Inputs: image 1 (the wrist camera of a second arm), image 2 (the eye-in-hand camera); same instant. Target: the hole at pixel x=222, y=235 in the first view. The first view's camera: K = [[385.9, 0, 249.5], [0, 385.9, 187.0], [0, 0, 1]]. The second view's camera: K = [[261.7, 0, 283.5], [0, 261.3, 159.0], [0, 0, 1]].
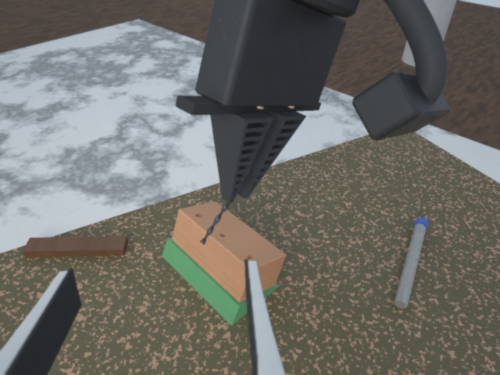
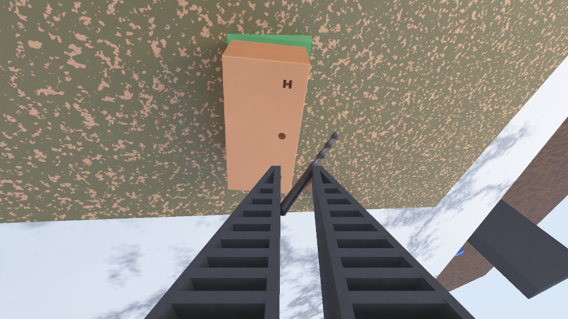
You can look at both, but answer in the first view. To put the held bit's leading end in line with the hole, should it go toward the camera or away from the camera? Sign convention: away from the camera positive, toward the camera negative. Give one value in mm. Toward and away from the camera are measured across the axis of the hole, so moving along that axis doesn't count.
25
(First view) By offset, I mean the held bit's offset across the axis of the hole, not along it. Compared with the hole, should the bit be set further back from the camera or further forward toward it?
Further back
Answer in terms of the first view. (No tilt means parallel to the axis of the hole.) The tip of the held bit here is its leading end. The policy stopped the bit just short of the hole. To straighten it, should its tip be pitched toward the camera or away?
Its tip should be pitched away from the camera.
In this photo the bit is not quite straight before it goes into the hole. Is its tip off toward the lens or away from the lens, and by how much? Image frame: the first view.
Toward the lens, 22.4°
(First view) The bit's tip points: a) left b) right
a
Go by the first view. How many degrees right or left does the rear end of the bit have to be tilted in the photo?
16.8° left.
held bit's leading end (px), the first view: [202, 243]
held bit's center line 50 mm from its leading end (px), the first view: [241, 181]
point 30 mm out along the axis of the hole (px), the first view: [232, 200]
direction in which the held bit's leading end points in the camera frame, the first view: [-0.54, 0.84, 0.01]
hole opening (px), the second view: [281, 136]
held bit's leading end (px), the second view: [336, 135]
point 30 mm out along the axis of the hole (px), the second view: [281, 172]
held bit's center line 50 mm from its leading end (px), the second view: [293, 194]
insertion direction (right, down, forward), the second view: [0.00, -0.61, 0.79]
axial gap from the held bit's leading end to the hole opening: 5 mm
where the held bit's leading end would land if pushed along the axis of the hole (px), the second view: [334, 129]
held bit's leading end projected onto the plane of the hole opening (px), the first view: [200, 249]
